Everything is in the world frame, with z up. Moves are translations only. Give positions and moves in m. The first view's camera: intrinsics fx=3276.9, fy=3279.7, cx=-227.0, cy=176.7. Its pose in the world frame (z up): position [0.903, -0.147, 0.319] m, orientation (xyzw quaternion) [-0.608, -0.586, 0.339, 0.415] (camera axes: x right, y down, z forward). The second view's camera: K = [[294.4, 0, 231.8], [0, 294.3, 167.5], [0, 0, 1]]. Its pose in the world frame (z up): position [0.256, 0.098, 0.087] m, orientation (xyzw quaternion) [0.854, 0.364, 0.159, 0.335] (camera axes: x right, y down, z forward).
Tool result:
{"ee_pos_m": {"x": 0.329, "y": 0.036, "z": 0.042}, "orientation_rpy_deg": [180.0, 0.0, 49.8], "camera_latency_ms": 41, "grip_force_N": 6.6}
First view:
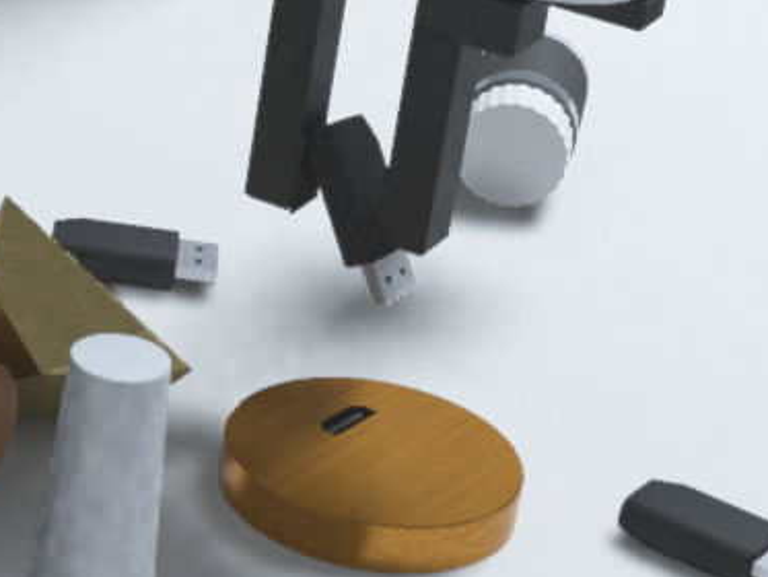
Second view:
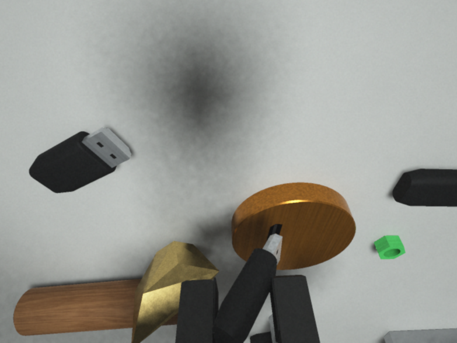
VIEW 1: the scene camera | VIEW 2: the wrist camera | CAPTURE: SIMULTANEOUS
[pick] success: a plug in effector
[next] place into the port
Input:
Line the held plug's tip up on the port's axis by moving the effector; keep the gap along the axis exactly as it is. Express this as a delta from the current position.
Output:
{"x": 0.017, "y": -0.011, "z": 0.000}
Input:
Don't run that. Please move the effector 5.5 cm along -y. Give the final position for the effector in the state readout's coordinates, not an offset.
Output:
{"x": 0.329, "y": -0.019, "z": 0.042}
